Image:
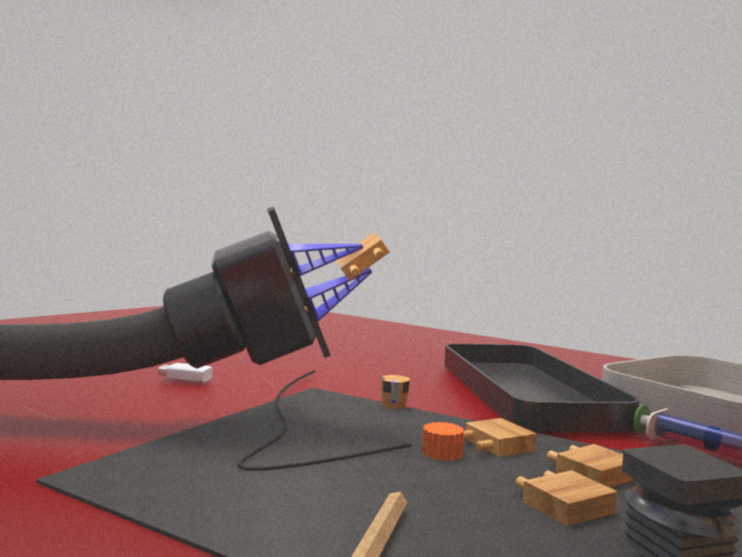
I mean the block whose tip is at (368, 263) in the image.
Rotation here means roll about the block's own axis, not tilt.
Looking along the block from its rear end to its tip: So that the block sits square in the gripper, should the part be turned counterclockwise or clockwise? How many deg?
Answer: Counterclockwise, 15°

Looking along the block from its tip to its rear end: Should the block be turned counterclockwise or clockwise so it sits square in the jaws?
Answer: Clockwise

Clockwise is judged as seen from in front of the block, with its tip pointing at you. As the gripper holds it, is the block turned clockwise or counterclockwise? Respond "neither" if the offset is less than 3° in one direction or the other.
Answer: Counterclockwise
